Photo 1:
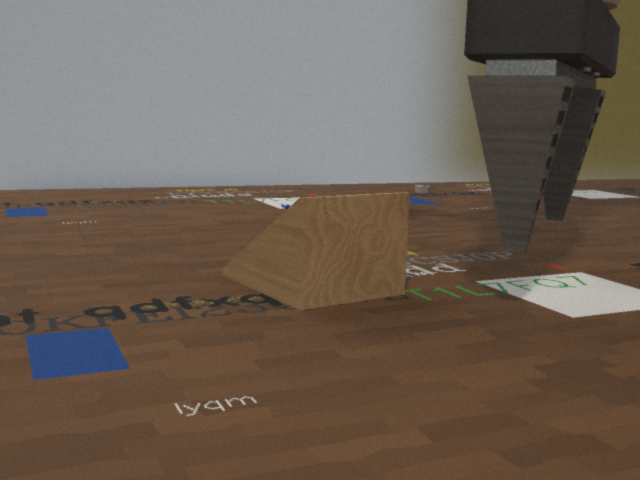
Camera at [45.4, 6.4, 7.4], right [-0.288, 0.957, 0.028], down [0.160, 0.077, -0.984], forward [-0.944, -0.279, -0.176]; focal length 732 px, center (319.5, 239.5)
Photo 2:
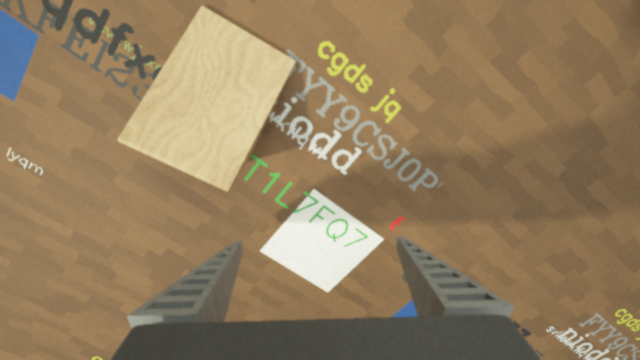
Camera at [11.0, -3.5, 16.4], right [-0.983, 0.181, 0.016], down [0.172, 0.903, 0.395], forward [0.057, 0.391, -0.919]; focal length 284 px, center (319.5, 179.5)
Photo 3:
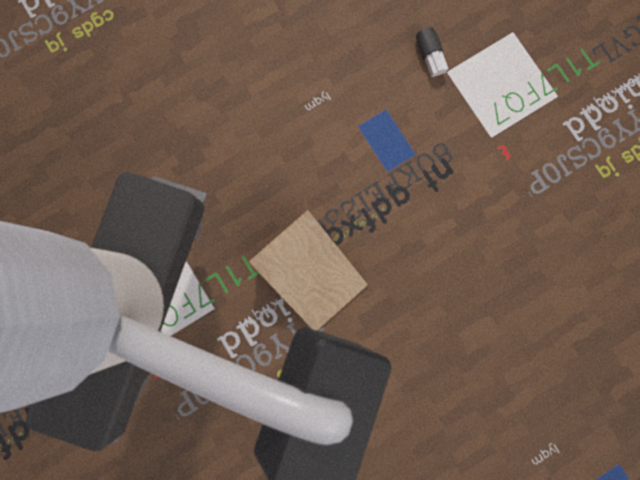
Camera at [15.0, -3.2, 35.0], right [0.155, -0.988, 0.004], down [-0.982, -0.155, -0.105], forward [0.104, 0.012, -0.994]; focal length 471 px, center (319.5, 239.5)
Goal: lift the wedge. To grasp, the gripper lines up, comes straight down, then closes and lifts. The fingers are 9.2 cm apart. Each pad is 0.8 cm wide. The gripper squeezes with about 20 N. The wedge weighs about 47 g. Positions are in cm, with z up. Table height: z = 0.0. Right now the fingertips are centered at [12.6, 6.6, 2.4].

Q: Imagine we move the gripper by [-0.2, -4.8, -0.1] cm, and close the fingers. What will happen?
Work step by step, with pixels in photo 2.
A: Open fingertips: [221, 170] and [393, 165]
Their height above the table: 2.3 cm
Way in: a finger hits the wedge at [207, 177].
Answer: A finger hits the wedge on the way in.
